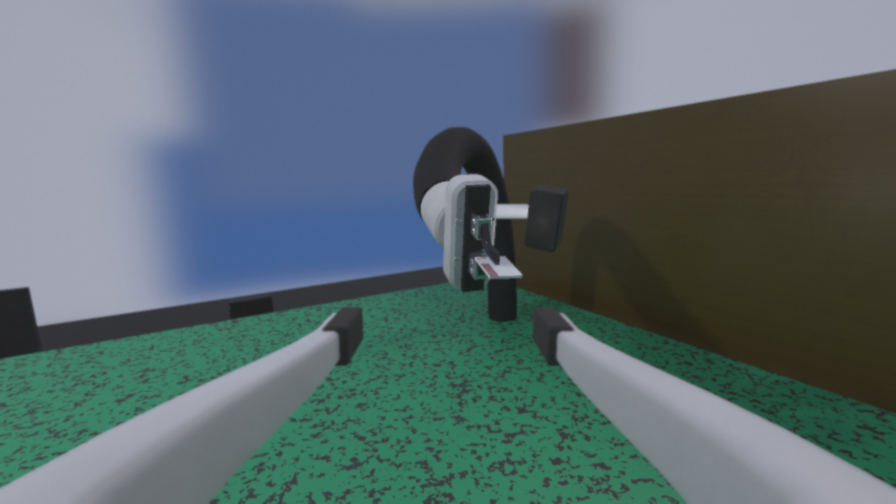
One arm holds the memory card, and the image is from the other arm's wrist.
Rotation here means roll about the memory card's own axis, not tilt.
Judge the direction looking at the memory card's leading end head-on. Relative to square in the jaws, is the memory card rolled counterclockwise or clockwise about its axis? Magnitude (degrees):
clockwise, 4 deg

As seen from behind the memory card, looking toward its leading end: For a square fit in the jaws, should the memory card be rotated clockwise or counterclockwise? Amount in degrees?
clockwise, 4 deg
